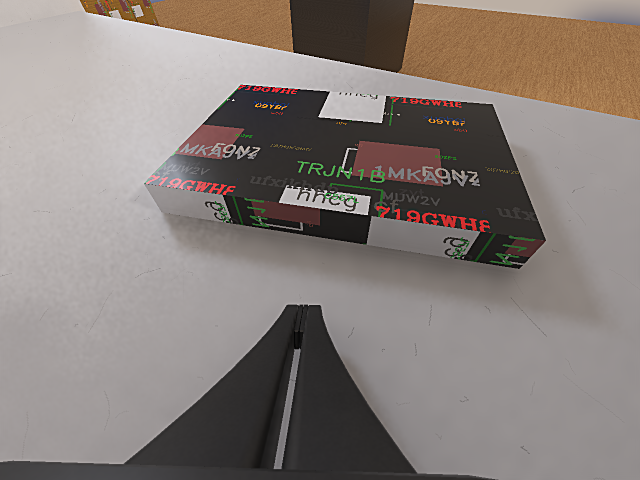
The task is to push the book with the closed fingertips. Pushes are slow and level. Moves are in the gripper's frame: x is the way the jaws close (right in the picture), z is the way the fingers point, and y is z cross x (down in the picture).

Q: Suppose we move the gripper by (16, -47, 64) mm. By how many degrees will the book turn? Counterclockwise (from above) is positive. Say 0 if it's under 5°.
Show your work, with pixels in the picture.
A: The push goes from (303, 312) to (336, 194).
In the picture, it goes mostly up.
The center of mass is at (344, 152).
The push's line passes through the center of mass.
Pushing up, through the center of mass, slides it with almost no turn.
Answer: 0

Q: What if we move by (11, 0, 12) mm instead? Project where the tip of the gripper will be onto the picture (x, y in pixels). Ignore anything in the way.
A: (327, 300)
